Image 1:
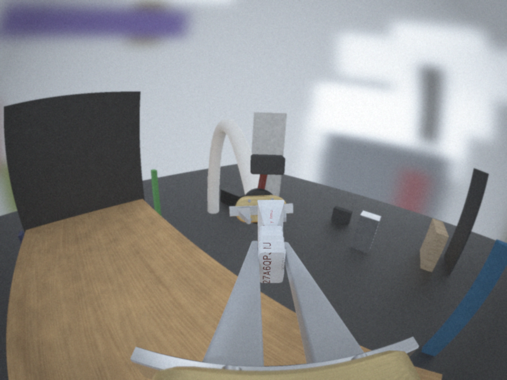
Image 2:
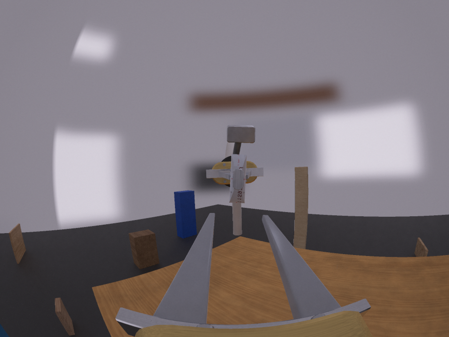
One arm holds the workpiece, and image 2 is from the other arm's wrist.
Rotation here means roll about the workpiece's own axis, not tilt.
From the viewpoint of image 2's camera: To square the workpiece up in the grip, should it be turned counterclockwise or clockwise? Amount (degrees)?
5° counterclockwise

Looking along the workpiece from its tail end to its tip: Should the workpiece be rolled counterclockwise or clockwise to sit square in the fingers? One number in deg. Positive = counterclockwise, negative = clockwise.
-5

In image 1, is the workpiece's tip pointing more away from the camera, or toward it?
away
